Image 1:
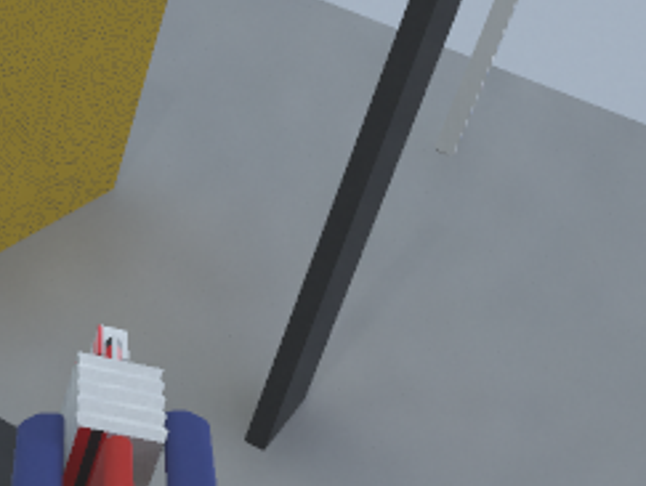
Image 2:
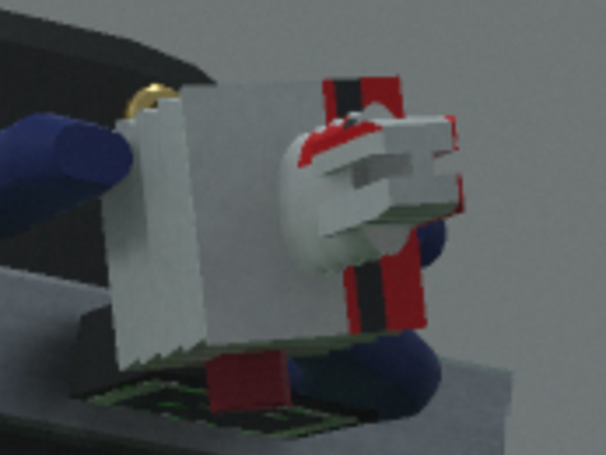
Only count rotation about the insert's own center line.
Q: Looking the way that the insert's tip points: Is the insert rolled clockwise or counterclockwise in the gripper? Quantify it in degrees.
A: Clockwise, 15°
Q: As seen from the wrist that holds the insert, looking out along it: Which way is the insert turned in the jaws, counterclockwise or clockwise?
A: Clockwise
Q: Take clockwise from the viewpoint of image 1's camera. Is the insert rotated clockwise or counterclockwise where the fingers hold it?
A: Clockwise
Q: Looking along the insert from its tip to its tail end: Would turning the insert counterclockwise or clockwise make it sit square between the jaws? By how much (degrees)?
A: Clockwise, 15°
